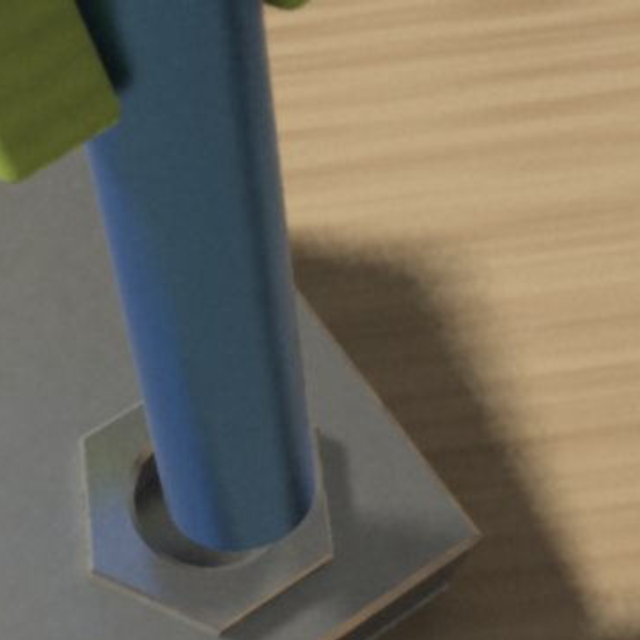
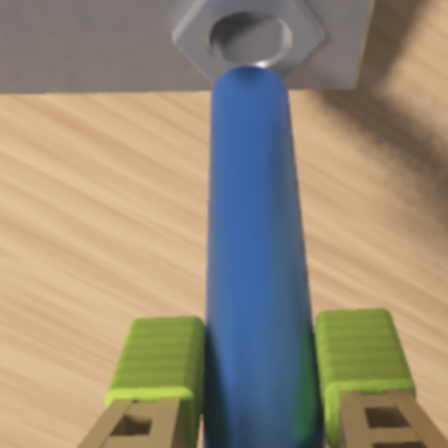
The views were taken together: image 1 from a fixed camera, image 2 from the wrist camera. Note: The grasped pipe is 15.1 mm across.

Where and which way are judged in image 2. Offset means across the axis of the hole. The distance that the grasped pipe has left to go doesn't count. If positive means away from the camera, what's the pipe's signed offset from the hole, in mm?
+3 mm
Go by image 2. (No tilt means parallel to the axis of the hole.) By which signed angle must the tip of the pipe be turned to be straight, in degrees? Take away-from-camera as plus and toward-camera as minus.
-21°
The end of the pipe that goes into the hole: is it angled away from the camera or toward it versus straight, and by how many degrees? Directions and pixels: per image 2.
Away from the camera, 21°
